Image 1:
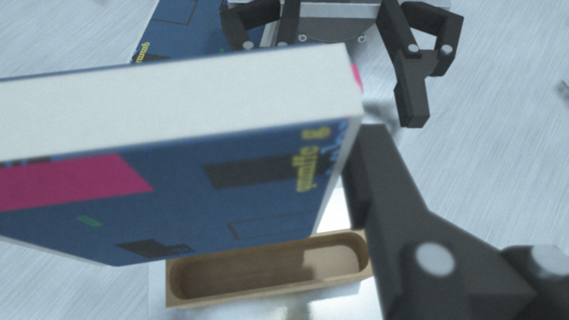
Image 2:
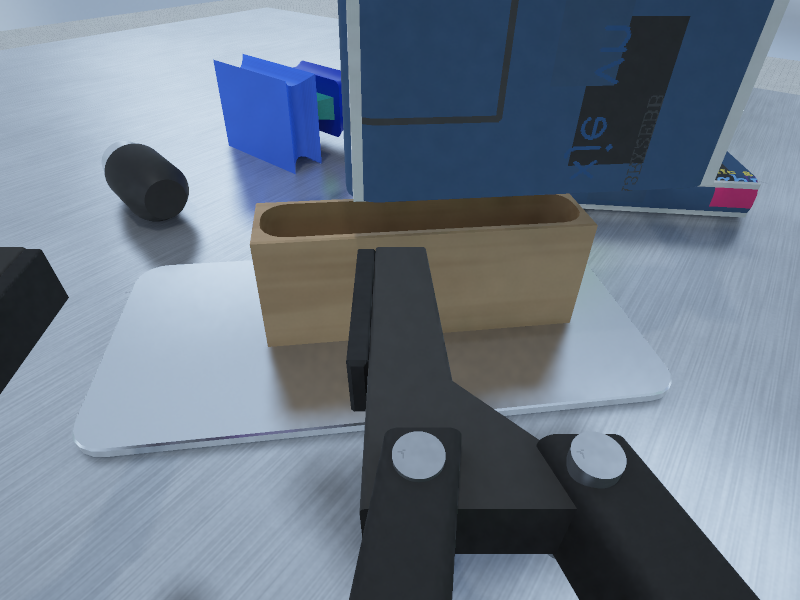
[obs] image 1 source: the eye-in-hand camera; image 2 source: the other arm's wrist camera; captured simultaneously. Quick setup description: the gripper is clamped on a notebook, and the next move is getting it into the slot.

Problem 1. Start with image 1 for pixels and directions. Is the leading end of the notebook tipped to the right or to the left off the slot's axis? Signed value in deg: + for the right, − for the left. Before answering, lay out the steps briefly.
Leading end at (211, 231)
50 mm back along its center line: (169, 184)
If it were straight, that would be at (169, 184)
The difference has a component of 0.0 px to the right
At about 4.24 px/mm, that's 0.0 / 4.24 = 0.0 mm
Its back end leans asin(0.0 / 50) = 0° that way
Answer: 0
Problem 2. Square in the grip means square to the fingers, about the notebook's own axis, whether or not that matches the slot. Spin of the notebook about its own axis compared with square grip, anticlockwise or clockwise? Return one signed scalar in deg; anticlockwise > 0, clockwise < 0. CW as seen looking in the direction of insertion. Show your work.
Across its leading end, its midline runs from (103, 247) to (315, 216)
Square in the fingers, that would run from (105, 231) to (317, 231)
So it's rolled about 8° anticlockwise
Answer: 8
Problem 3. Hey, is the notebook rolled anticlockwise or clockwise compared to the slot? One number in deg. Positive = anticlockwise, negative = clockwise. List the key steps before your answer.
Across its leading end, its midline runs from (103, 247) to (315, 216)
Matched to the slot, that would run from (103, 247) to (315, 216)
So it's rolled about 0°
Answer: 0
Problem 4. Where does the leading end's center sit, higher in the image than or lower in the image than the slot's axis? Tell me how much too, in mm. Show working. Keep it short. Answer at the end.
Leading end at (211, 231), slot at (270, 264)
Gap along the axis ≈ 14.0 mm
Pushed straight in, it lands at (218, 238)
Its miss has a component of 25.6 px toward the top of the picture
Scale that way ≈ 2.55 px/mm
Offset = 25.6 / 2.55 = 10.0 mm
Answer: Higher, 10.0 mm
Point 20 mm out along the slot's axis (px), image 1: (268, 256)
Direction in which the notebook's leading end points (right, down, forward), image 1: [0.00, 0.41, 0.91]
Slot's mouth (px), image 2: (423, 213)
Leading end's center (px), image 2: (528, 179)
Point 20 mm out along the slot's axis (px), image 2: (428, 133)
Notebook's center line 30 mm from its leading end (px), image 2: (556, 24)
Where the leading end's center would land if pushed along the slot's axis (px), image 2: (517, 235)
